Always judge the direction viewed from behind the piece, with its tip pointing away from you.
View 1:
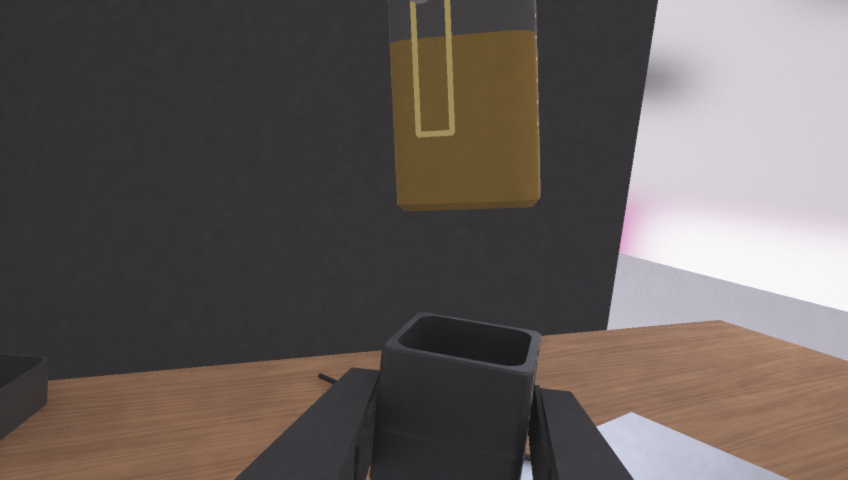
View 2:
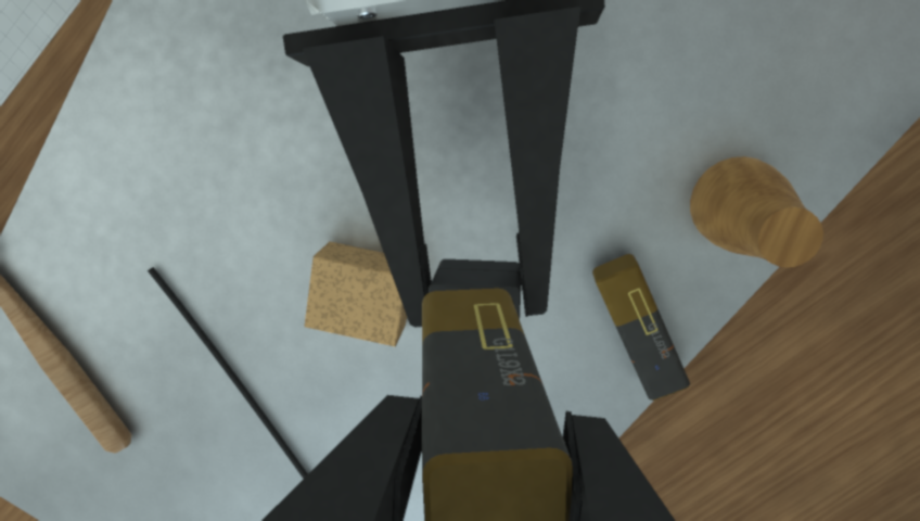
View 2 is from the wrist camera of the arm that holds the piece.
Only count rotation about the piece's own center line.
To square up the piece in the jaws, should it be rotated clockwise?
yes
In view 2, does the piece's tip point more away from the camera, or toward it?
away
